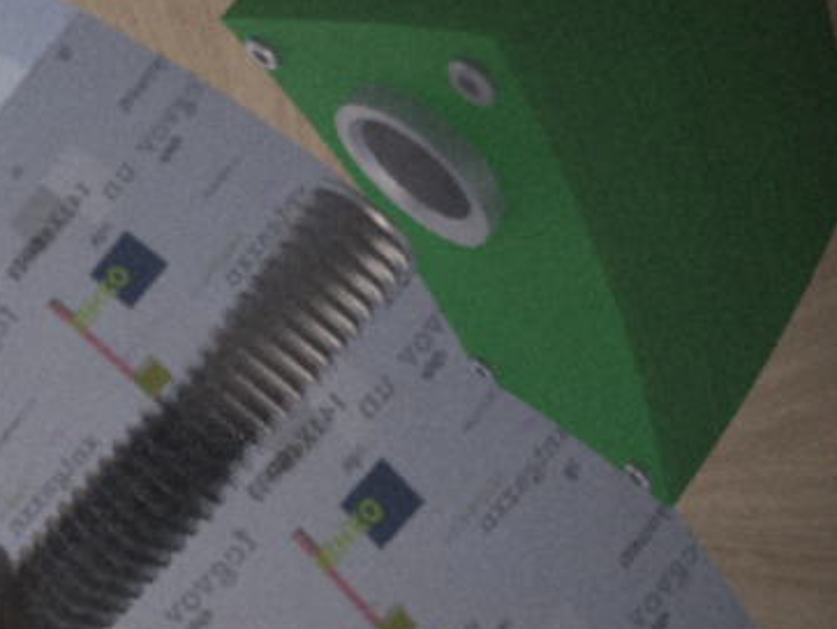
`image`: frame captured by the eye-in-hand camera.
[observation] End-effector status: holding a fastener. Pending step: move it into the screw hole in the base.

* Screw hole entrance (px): (410, 176)
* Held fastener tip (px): (367, 220)
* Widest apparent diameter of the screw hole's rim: 141 px
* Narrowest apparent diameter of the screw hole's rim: 49 px
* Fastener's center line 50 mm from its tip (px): (113, 535)
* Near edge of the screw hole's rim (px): (426, 155)
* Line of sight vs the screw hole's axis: 68°
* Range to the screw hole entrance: 10.9 cm
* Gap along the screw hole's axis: 0.009 m

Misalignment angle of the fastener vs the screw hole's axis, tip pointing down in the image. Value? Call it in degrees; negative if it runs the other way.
-2

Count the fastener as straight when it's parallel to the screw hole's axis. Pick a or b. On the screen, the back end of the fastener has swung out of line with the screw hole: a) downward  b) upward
a

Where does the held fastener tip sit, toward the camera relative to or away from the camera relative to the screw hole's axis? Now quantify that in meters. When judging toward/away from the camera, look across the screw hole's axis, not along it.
Toward, 0.001 m

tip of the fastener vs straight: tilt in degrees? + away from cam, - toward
-2°
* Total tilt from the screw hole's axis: 3°
